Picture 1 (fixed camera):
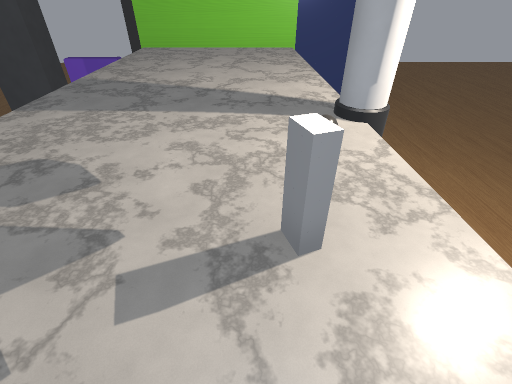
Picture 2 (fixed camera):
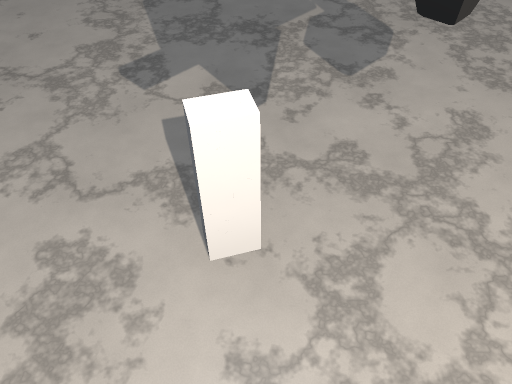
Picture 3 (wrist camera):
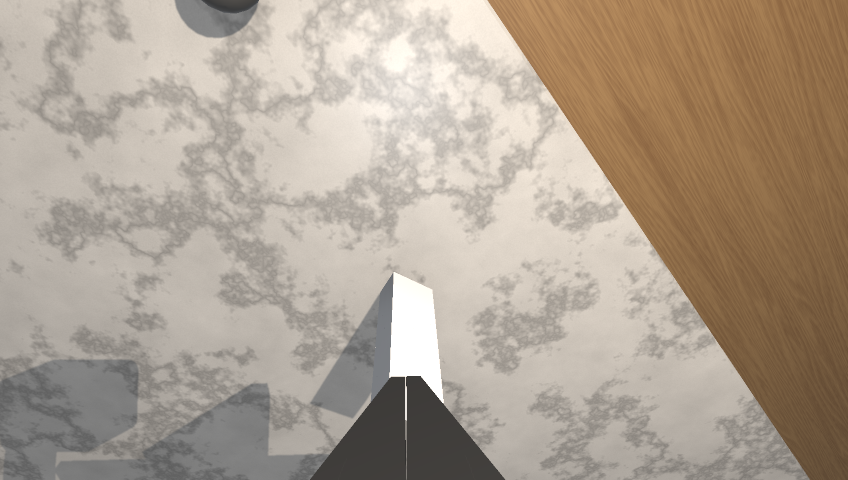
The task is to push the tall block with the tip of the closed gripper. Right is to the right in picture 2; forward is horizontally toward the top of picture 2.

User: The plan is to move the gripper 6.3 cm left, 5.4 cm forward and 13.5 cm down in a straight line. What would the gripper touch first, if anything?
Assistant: The tall block
